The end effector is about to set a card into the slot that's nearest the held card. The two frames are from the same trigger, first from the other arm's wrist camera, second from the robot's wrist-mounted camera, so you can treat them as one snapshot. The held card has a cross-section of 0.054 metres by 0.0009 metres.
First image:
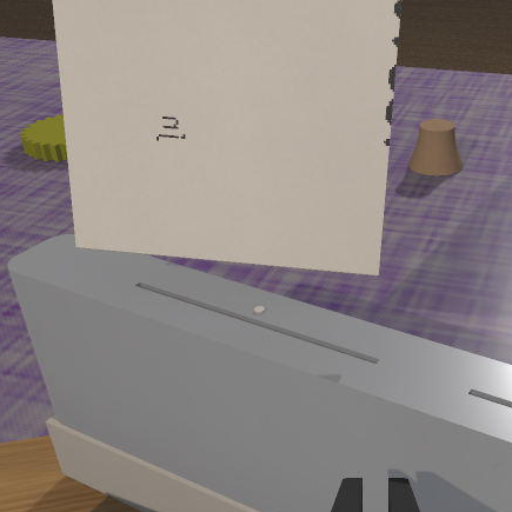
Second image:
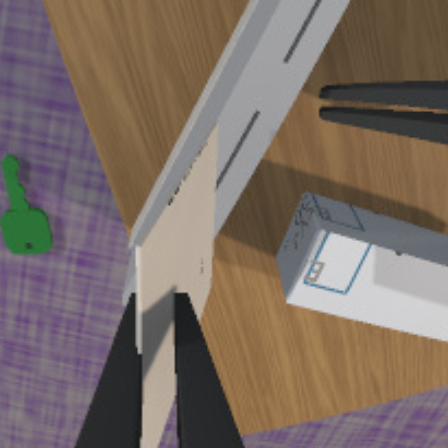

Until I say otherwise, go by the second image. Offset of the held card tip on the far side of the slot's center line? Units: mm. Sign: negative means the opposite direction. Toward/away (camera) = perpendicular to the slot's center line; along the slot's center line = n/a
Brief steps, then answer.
The second image: tip at (213, 208), slot at (217, 184)
The first image: tip at (227, 261), slot at (248, 319)
Let g be the gap along the axis, d the offset away from the second image's camera, and s the offset to the right in the second image
s ≈ -1.7 mm
In the second image it looks 7.1 mm out along the axis: 0.4 g + 0.92 d + 0.01 s = 7.1
In the first image it looks 10.7 mm out along the axis: 0.84 g + 0.09 d - 0.53 s = 10.7
Solving: g = 11.4 mm, d = 2.8 mm
=> 2.8
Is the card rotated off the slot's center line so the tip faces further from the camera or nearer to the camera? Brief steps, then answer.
Tip at (213, 208)
50 mm back along its center line: (181, 287)
If it were straight, that would be at (218, 303)
The difference has a component of 16.4 px nearer to the camera
At about 3.61 px/mm, that's 16.4 / 3.61 = 4.5 mm
Its rear end leans asin(4.5 / 50) = 5° that way, so its tip points further from the camera
=> Further
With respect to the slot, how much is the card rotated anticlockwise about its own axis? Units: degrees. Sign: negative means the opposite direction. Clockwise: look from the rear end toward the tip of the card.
25
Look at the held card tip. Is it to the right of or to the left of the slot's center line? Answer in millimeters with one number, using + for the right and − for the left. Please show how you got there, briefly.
Tip at (213, 208), slot at (217, 184)
Gap along the axis ≈ 11.3 mm
Pushed straight in, it lands at (212, 192)
Its miss has a component of 5.5 px to the left
Scale that way ≈ 3.12 px/mm
Offset = 5.5 / 3.12 = 1.8 mm
=> -1.8
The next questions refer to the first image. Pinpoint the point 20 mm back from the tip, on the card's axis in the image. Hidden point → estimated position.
(226, 147)
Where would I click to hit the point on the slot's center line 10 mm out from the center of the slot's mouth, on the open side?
(242, 272)
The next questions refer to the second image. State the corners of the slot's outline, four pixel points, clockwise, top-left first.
(254, 112), (259, 114), (183, 249), (179, 247)
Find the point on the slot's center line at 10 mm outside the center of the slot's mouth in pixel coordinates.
(218, 197)
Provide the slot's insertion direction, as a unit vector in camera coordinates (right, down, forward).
[0.06, -0.43, 0.90]
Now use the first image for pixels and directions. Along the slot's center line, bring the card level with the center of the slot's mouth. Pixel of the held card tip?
(234, 315)
